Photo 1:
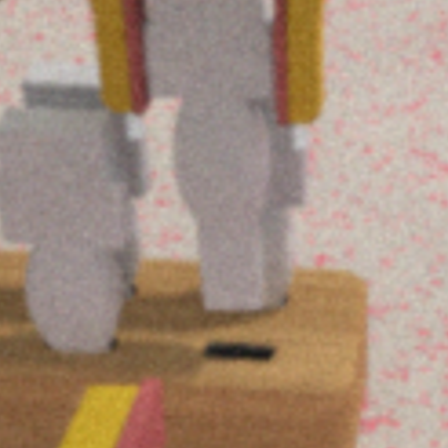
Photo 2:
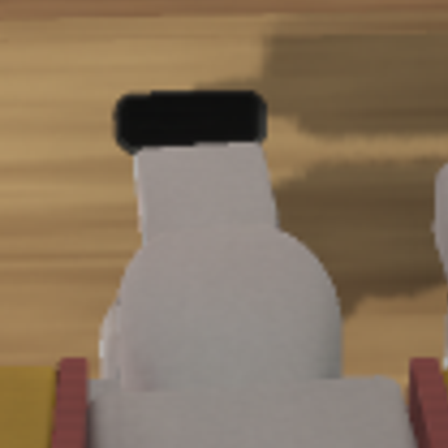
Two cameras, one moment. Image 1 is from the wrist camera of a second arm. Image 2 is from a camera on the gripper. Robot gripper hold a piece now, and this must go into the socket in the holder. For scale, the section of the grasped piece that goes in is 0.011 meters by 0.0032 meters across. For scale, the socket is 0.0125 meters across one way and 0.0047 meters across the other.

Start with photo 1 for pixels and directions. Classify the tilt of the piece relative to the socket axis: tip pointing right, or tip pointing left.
Right
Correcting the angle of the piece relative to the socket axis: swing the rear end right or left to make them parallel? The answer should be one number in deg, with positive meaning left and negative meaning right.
-1.7
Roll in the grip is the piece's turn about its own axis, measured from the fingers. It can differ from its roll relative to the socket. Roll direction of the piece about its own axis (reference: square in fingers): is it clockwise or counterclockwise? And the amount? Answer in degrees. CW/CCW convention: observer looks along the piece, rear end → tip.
Counterclockwise, 2.2°
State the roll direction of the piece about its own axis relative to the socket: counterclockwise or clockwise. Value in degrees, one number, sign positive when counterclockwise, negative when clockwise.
1.3
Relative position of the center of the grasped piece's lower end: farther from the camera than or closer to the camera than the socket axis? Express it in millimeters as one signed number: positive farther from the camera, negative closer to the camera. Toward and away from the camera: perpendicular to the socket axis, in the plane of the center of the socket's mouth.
0.3
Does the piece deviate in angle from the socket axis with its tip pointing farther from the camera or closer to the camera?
Closer
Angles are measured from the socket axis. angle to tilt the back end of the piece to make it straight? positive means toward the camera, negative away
+9.8°
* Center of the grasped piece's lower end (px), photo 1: (234,306)
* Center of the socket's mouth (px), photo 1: (239,351)
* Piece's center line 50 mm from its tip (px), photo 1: (211,35)
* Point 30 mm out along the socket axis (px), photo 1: (232,212)
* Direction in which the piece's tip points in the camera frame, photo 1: [0.02, 0.88, 0.48]
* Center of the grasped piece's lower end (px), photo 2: (198,161)
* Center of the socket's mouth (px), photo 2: (190,122)
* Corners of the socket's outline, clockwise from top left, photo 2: (118,98), (261,95), (261,146), (120,149)
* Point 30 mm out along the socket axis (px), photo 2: (195,242)
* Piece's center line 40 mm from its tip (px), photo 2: (243,427)
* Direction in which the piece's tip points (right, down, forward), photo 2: [-0.06, -0.56, 0.83]
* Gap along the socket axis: 10.0 mm
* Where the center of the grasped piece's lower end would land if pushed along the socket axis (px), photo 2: (196,124)
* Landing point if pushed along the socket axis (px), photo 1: (237,350)
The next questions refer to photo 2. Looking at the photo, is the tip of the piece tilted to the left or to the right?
To the left.
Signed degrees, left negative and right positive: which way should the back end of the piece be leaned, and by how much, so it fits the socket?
-3.2°
